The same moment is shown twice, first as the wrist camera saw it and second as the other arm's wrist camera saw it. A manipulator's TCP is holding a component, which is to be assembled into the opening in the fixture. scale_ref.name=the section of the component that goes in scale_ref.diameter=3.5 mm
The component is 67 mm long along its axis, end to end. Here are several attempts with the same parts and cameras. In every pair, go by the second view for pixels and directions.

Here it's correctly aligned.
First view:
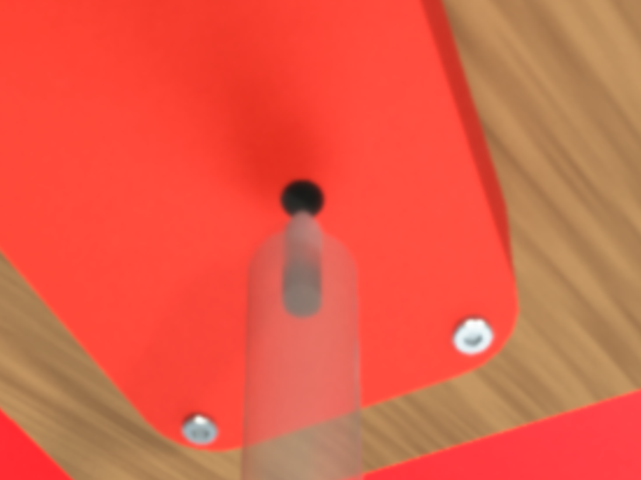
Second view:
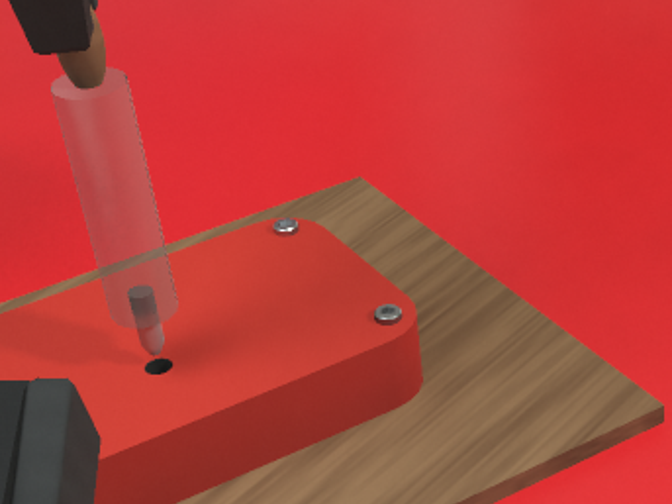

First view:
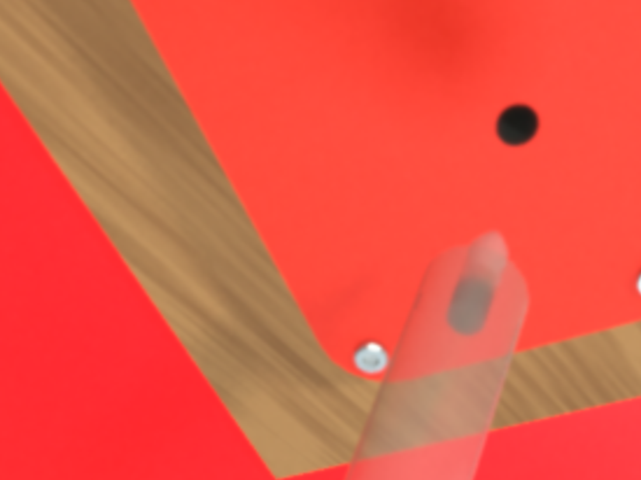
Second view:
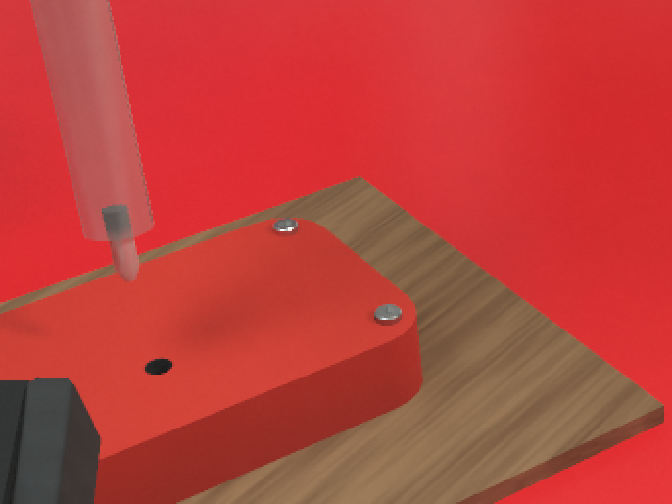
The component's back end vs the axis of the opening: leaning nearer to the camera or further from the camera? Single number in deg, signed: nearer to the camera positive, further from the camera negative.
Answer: -11
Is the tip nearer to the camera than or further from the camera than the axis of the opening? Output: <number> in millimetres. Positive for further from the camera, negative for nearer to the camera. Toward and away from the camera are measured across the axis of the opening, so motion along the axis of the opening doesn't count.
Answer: 1.7
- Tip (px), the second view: [129, 279]
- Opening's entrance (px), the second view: [158, 366]
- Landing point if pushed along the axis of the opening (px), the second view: [150, 361]

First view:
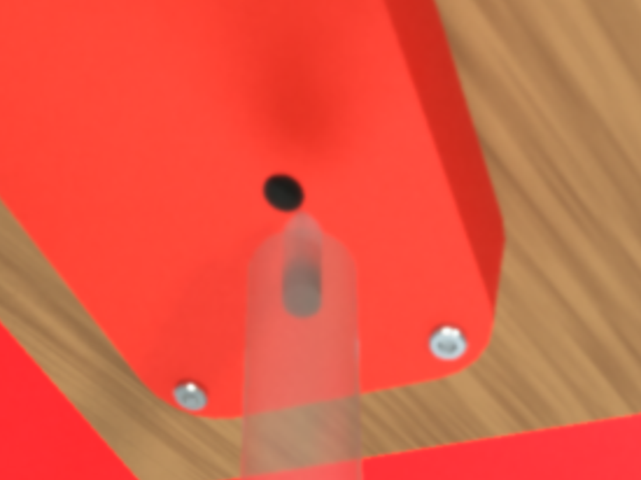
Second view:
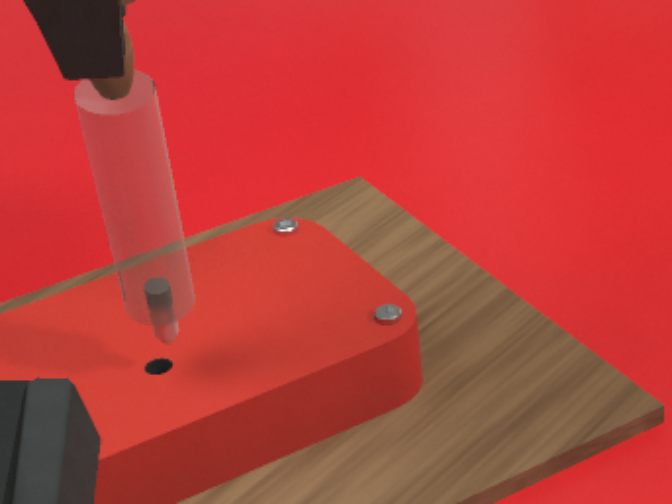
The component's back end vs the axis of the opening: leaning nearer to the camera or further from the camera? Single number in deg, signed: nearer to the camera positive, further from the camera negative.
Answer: 10
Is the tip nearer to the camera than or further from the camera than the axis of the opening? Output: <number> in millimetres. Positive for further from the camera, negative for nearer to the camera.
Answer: -3.3
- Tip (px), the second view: [168, 340]
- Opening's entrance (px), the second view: [158, 366]
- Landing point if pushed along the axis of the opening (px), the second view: [176, 375]

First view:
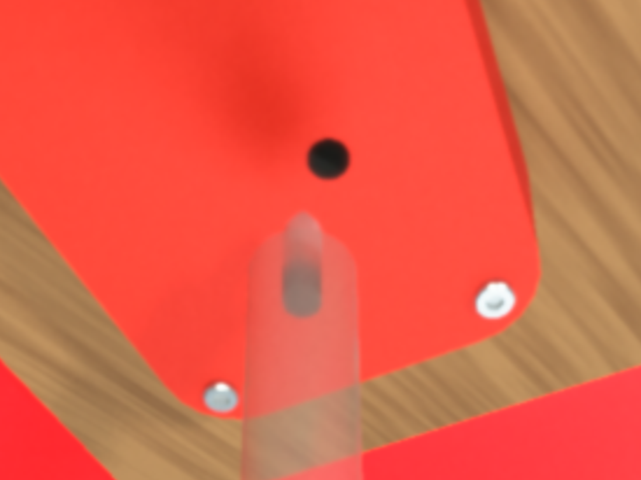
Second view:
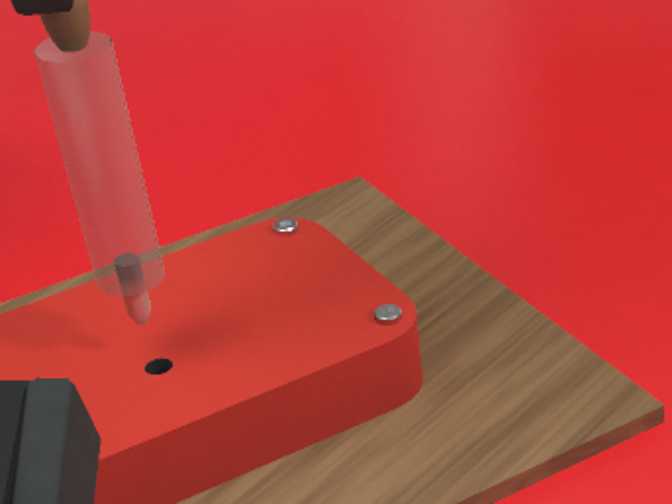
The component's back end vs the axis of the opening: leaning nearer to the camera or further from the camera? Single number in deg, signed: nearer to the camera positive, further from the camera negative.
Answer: 0
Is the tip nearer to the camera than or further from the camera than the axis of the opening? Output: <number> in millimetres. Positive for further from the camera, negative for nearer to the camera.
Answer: 2.6
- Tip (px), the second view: [141, 321]
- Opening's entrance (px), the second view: [158, 366]
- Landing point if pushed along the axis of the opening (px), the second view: [151, 358]
